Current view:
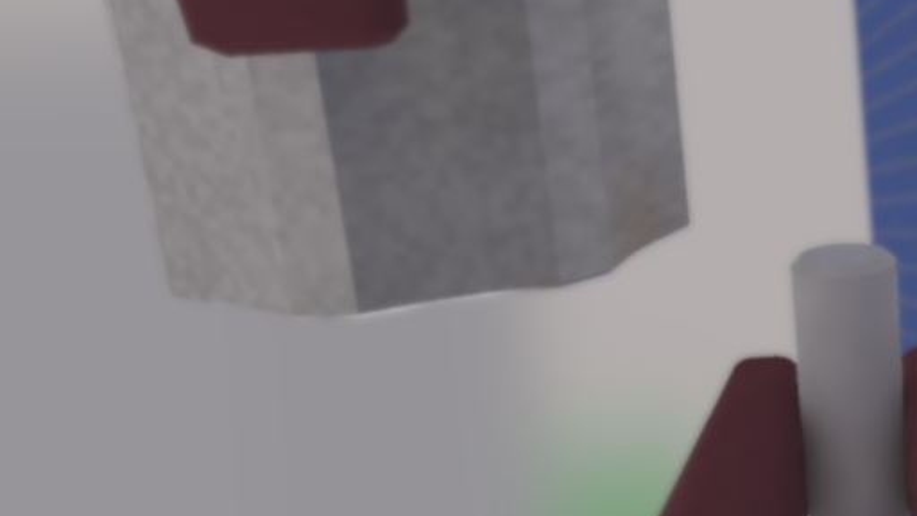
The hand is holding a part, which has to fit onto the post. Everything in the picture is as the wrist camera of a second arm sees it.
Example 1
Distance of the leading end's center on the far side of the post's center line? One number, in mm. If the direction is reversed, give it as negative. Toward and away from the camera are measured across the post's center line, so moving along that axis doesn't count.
+7
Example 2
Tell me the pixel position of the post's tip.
[842, 253]
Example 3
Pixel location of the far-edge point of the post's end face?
[835, 243]
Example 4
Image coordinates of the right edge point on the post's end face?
[885, 249]
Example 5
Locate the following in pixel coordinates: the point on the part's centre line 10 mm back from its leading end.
[417, 90]
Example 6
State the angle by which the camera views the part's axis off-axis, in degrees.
77°
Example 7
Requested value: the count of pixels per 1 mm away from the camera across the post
4.7
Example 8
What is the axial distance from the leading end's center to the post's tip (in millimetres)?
1 mm
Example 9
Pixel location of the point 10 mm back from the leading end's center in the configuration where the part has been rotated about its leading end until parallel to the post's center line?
[417, 90]
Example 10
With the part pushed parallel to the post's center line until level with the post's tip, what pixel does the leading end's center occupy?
[443, 264]
